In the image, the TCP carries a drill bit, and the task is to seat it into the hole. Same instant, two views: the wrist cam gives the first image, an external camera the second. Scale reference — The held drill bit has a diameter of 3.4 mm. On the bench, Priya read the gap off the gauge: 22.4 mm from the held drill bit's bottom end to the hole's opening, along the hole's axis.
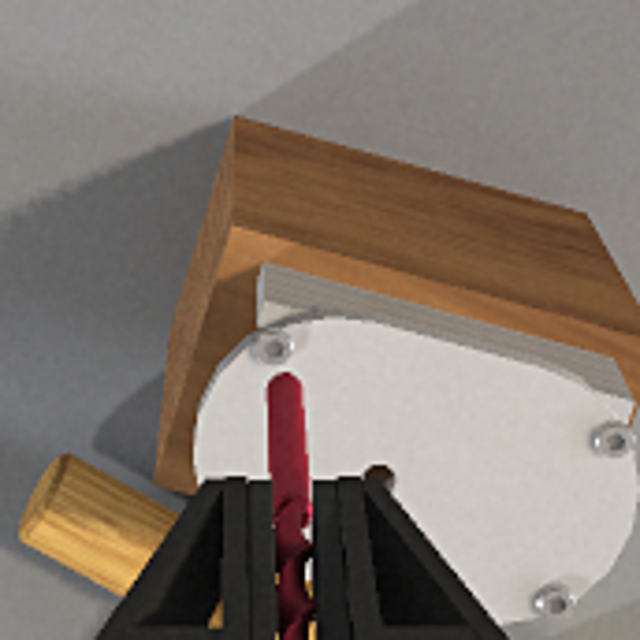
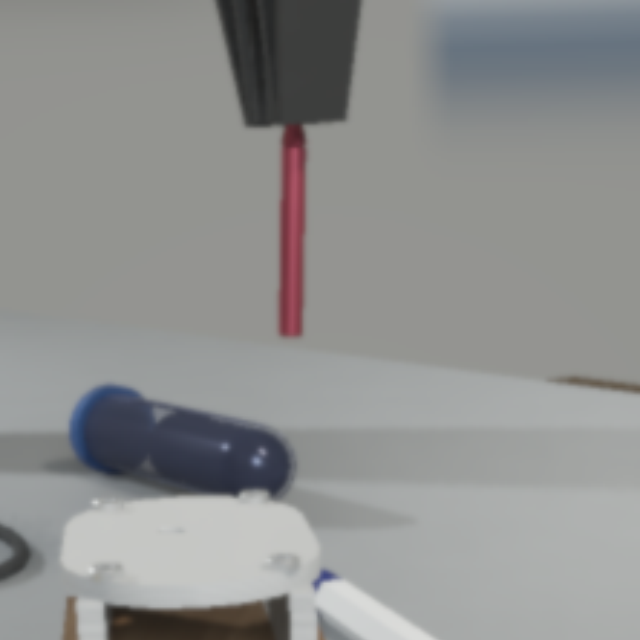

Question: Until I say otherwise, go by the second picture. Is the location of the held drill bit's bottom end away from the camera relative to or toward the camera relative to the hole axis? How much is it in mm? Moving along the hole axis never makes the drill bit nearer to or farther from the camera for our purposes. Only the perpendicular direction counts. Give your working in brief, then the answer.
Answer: The second picture: leading end at [290, 336], hole at [171, 529]
The first picture: leading end at [284, 388], hole at [378, 481]
Let g be the gap along the axis, d the offset away from the second picture's camera, and s the offset to the right in the second picture
s ≈ 16.7 mm
In the second picture it looks 25.5 mm out along the axis: 0.98 g + 0.22 d - 0.01 s = 25.5
In the first picture it looks -7.4 mm across the axis (right is positive): -0.88 d + 0.48 s = -7.4
Solving: g = 22.3 mm, d = 17.5 mm
Final answer: Away, 17.5 mm
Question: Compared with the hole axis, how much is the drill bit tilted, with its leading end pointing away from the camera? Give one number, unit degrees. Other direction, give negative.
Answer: -1
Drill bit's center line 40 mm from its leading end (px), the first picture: [296, 616]
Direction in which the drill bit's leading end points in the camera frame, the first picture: [0.00, -0.15, 0.99]
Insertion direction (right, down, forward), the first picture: [0.00, -0.20, 0.98]
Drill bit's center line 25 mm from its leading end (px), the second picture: [293, 145]
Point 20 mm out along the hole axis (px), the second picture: [163, 373]
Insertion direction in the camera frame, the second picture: [0.02, 0.97, 0.26]
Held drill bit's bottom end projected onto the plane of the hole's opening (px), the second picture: [295, 498]
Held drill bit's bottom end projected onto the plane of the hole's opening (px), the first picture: [279, 294]
